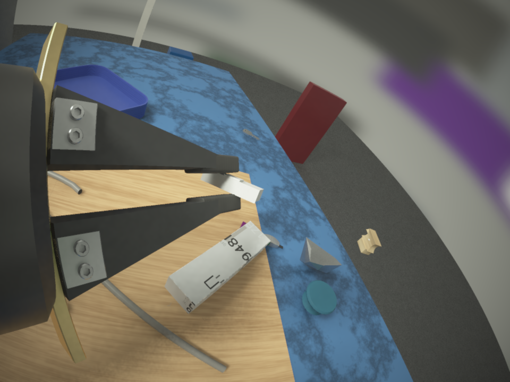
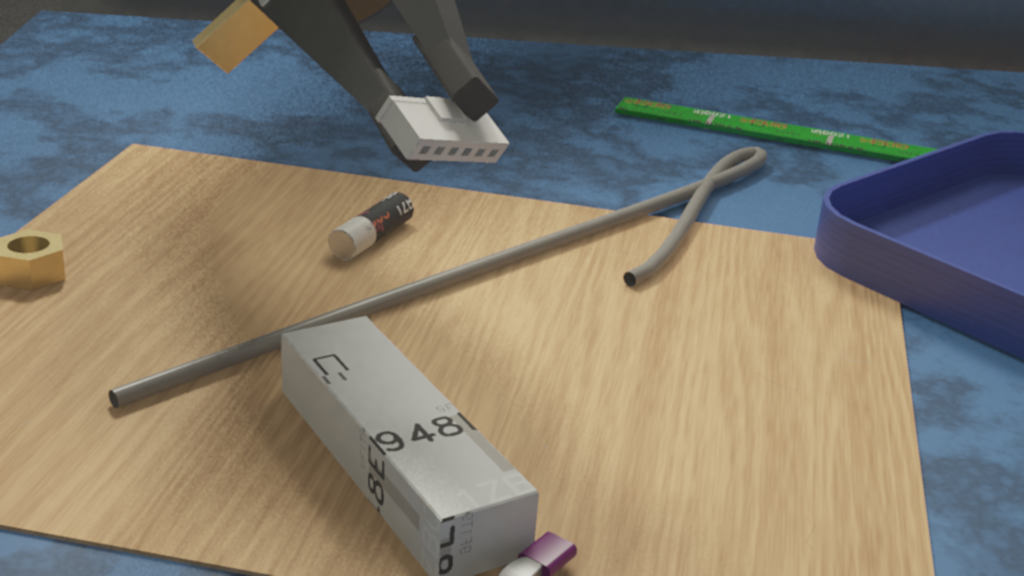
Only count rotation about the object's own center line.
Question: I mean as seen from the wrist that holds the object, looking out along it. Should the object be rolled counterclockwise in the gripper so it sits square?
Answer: Yes
